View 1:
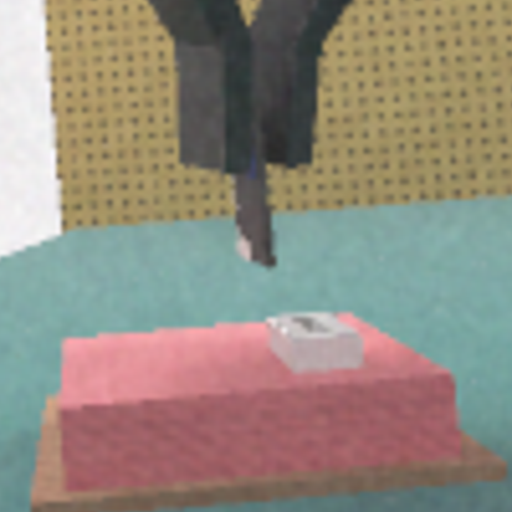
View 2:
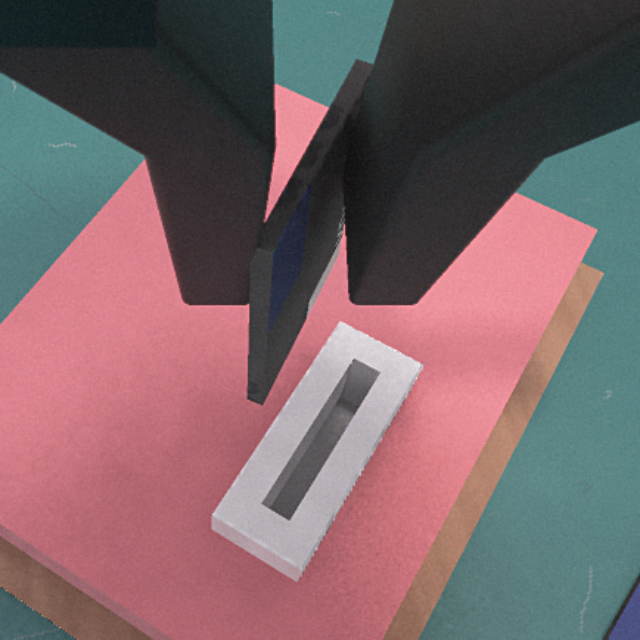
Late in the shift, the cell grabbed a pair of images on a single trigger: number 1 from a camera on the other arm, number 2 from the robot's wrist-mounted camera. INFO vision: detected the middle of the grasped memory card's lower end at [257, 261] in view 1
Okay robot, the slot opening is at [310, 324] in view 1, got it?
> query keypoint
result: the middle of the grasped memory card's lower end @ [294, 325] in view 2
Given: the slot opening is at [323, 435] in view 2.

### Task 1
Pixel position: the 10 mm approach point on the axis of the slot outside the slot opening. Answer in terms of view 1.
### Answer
[306, 276]
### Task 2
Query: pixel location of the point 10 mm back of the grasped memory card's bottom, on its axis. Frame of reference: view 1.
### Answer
[252, 215]
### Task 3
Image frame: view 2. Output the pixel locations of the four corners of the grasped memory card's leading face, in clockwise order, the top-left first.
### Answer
[323, 251], [337, 257], [262, 406], [247, 399]
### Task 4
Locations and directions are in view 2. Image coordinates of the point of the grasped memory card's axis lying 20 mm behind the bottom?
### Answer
[306, 230]
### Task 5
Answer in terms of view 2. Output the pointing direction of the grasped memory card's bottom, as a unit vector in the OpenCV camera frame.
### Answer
[0.04, 0.40, 0.92]
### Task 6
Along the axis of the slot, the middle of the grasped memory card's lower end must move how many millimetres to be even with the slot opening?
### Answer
13 mm
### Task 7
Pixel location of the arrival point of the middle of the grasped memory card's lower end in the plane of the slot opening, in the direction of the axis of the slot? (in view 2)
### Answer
[284, 374]
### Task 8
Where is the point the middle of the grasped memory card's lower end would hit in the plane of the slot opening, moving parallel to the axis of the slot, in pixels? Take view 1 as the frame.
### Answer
[263, 324]
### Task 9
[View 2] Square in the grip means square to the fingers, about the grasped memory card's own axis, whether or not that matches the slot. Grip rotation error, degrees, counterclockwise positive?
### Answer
-26°
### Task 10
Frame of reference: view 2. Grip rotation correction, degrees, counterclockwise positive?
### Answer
+26°
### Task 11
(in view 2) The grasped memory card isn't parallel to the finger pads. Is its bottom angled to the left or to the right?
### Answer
Right
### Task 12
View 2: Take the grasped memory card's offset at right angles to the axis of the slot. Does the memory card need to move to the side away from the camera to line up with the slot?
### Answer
No
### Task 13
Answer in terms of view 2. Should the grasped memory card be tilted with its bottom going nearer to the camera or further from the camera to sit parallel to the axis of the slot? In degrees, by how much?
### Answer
2 deg nearer
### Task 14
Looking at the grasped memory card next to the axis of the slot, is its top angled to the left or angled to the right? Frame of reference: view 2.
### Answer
Left
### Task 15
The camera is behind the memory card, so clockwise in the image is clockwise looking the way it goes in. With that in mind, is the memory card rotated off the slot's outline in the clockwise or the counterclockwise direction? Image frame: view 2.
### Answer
It's rotated off in the counterclockwise direction.
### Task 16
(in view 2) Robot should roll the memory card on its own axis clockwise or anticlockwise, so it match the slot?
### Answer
clockwise
